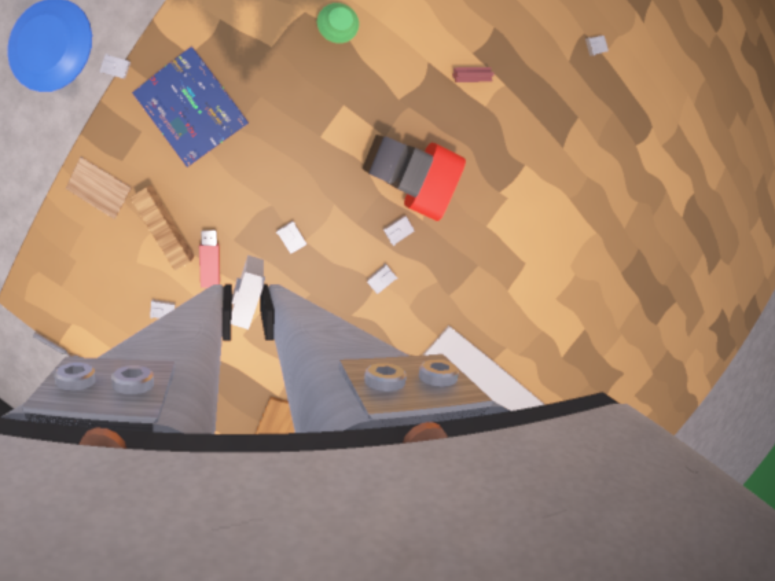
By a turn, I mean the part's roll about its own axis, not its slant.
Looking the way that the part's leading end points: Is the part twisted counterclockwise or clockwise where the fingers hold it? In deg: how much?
17° clockwise

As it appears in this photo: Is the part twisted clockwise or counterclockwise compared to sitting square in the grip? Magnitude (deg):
17° clockwise

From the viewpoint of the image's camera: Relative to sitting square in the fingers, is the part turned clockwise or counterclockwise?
Clockwise
